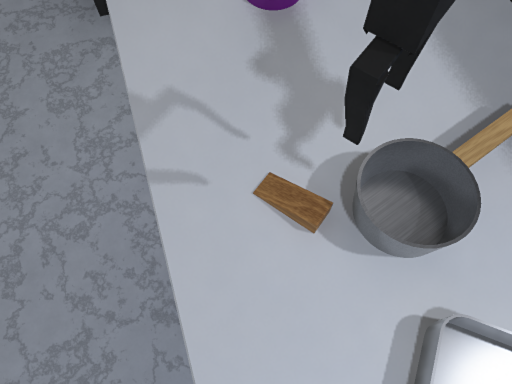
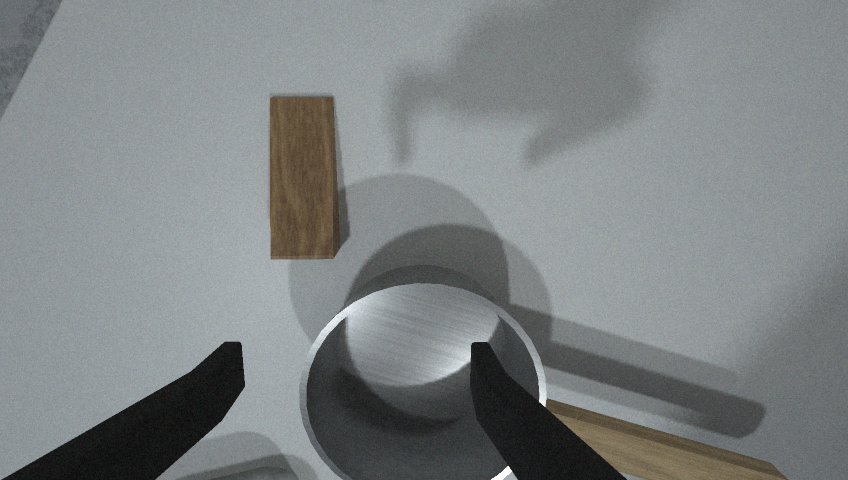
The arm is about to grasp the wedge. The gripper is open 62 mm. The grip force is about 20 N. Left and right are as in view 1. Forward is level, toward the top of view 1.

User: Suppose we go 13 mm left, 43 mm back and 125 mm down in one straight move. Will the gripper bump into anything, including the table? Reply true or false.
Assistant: true
